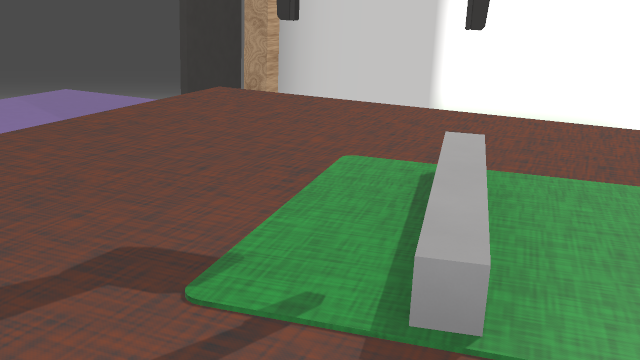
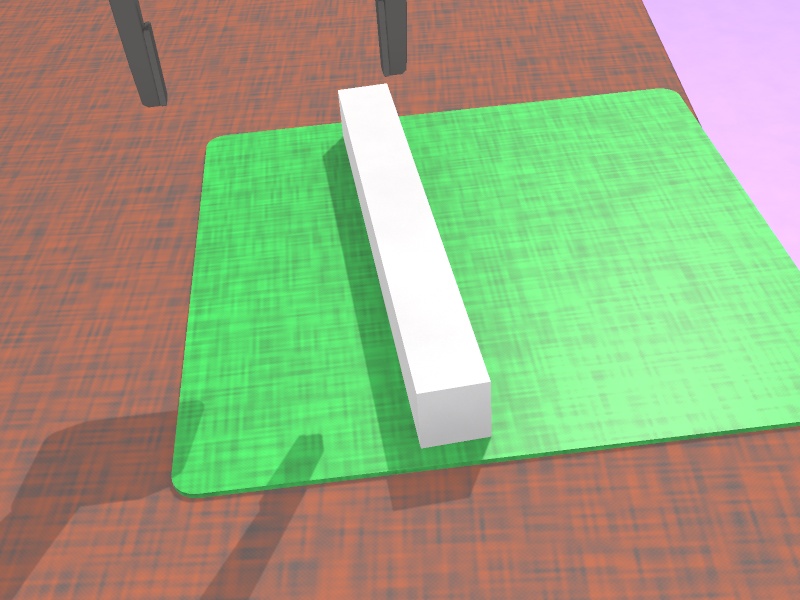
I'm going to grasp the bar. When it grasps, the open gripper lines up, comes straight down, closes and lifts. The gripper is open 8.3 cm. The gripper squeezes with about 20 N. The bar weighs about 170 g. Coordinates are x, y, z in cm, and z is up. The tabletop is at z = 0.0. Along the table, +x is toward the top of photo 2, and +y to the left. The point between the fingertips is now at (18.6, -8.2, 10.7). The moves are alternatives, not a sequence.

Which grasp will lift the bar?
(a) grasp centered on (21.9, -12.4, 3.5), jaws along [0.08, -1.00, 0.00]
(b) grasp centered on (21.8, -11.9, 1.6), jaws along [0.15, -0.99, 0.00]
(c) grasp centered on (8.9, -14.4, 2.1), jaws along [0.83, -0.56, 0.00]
(b)
